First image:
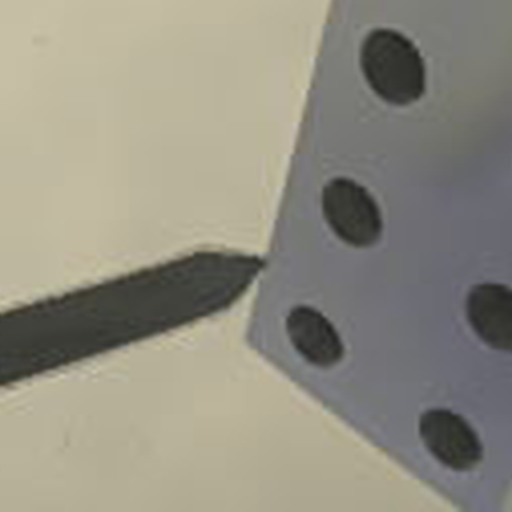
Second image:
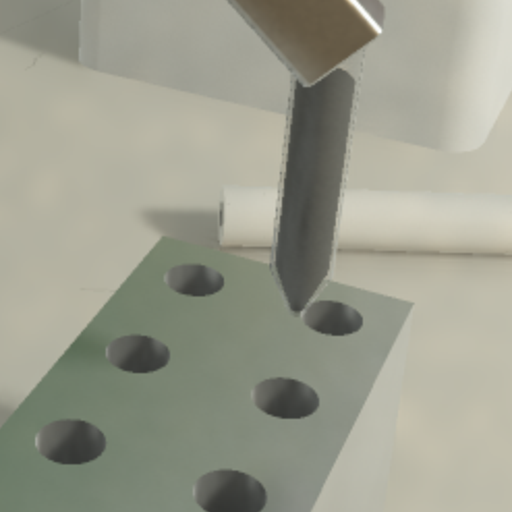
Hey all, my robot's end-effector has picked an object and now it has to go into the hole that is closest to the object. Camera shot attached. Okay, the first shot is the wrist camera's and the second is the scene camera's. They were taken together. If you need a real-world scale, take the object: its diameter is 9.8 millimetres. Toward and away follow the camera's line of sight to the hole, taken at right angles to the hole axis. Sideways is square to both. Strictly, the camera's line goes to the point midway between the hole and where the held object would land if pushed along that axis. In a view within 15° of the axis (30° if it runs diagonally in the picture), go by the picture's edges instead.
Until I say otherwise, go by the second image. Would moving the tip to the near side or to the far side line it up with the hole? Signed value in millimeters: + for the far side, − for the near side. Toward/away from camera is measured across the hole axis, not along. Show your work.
The second image: tip at (296, 311), hole at (285, 397)
The first image: tip at (264, 262), hole at (351, 213)
Let g be the gap along the axis, d the offset away from the second image's camera, and s the offset to the right in the second image
s ≈ 0.2 mm
In the second image it looks 13.5 mm out along the axis: 0.81 g + 0.59 d = 13.5
In the first image it looks -0.1 mm across the axis (down is positive): 0.71 d - 0.7 s = -0.1
Solving: g = 16.6 mm, d = 0.1 mm
Final answer: -0.1
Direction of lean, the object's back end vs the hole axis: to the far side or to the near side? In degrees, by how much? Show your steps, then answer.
If it were straight, the object would be seen about 57° from end-on
It's seen about 48° from end-on
Its back end leans 57 - 48 = 9° to the near side, so its tip points to the far side
Final answer: 9° to the near side
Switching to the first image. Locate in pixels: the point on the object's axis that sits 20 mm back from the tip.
(147, 303)
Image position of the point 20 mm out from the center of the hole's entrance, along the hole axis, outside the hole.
(246, 272)
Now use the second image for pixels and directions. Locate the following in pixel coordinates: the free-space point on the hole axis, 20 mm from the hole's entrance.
(296, 293)
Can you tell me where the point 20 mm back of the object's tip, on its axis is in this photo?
(308, 212)
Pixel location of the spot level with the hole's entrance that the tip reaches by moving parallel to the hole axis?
(286, 398)
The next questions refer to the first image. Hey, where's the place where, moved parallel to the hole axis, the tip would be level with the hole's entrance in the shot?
(350, 212)
